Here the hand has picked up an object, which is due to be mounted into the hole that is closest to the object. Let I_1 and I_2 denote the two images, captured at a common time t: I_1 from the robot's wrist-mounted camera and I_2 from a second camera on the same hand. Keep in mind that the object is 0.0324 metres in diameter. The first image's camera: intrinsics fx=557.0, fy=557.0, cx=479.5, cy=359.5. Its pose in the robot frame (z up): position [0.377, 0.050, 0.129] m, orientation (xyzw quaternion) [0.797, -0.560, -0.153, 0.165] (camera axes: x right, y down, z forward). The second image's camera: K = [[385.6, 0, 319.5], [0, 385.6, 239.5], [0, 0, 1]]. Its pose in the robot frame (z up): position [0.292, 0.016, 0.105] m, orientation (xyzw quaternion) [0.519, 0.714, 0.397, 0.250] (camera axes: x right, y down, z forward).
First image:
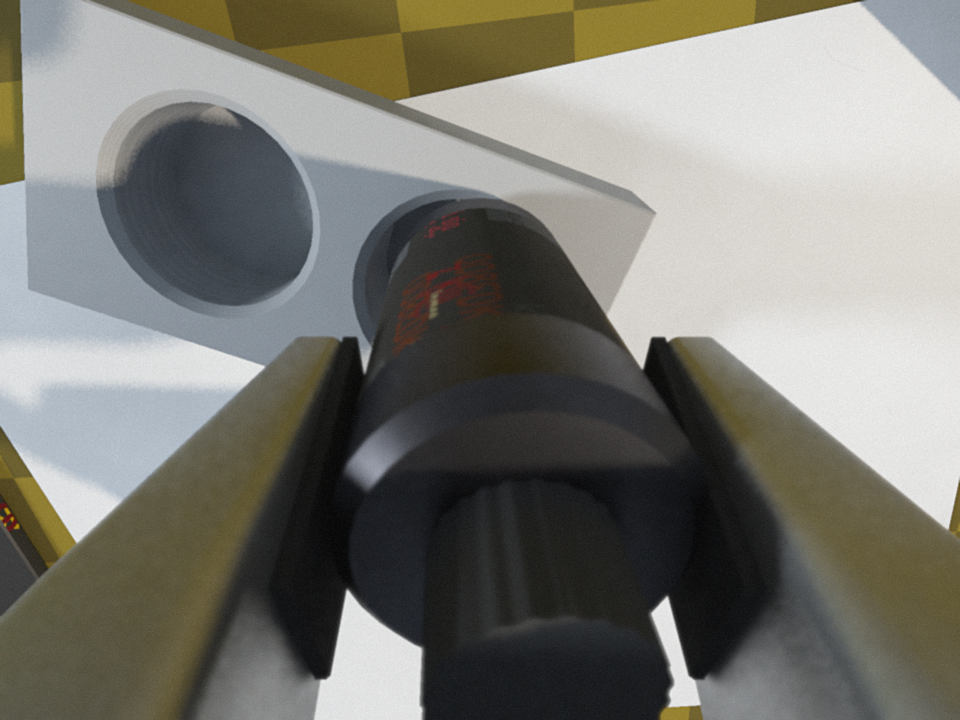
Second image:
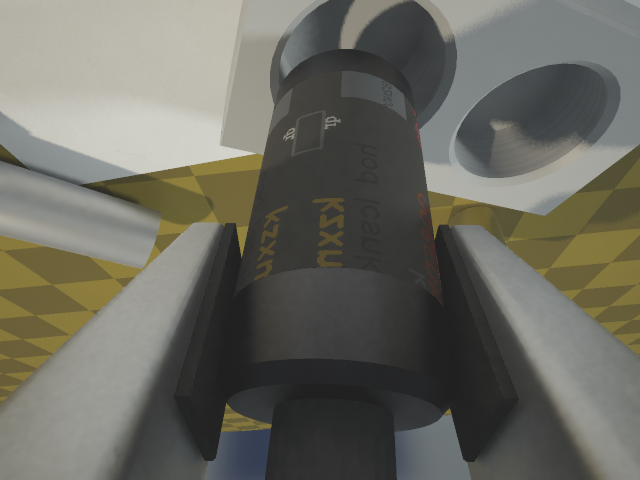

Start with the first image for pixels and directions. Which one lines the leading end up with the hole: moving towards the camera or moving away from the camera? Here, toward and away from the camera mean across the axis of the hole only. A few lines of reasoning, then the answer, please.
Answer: The first image: leading end at [479, 283], hole at [458, 300]
The second image: leading end at [344, 112], hole at [362, 84]
Let g be the gap along the axis, d the offset away from the first image's camera, and s the offset to the right in the first image
s ≈ 3.0 mm
In the first image it looks -4.1 mm out along the axis: 0.35 g + 0.94 d - 0.04 s = -4.1
In the second image it looks 4.8 mm out along the axis: 0.58 g - 0.72 d - 0.39 s = 4.8
Solving: g = 3.4 mm, d = -5.5 mm
Final answer: away

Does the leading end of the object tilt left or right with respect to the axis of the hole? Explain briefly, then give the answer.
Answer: Leading end at [479, 283]
50 mm back along its center line: [504, 439]
If it were straight, that would be at [451, 428]
The difference has a component of 55.0 px right
At about 9.25 px/mm, that's 55.0 / 9.25 = 5.9 mm
Its rear end leans asin(5.9 / 50) = 7° that way, so its leading end points left
Final answer: left

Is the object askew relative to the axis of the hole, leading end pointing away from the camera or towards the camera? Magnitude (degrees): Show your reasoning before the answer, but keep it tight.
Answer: Leading end at [479, 283]
50 mm back along its center line: [504, 439]
If it were straight, that would be at [451, 428]
The difference has a component of 0.6 px away from the camera
At about 7.81 px/mm, that's 0.6 / 7.81 = 0.1 mm
Its rear end leans asin(0.1 / 50) = 0° that way
Final answer: 0 deg
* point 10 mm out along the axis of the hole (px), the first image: [453, 319]
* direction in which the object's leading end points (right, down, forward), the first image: [-0.06, -0.46, 0.89]
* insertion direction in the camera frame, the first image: [0.06, -0.44, 0.90]
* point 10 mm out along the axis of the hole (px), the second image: [367, 112]
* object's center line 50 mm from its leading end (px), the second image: [337, 304]
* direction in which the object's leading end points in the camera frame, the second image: [0.06, -0.81, 0.58]
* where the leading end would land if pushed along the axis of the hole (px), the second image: [342, 102]
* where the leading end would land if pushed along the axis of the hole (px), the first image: [480, 277]
